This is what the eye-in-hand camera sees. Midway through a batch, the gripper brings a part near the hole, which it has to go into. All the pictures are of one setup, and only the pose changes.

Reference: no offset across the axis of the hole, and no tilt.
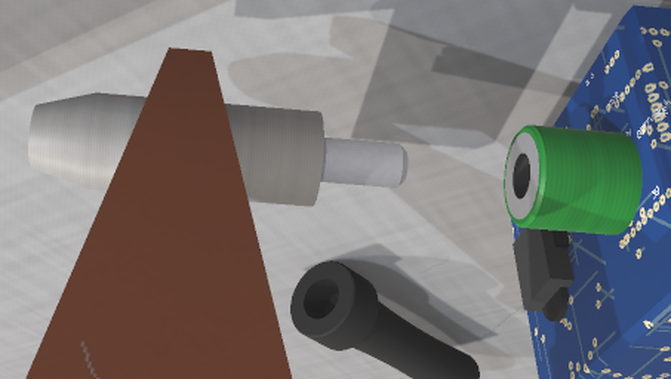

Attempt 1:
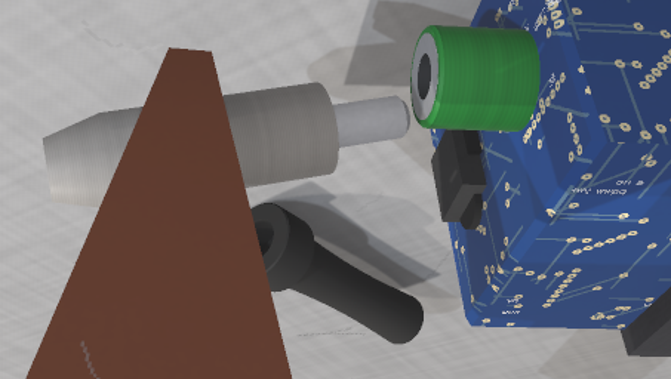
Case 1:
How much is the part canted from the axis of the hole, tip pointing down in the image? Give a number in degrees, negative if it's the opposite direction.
-10.0

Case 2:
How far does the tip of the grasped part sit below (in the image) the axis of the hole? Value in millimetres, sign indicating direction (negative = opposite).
+5.0
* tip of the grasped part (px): [404, 115]
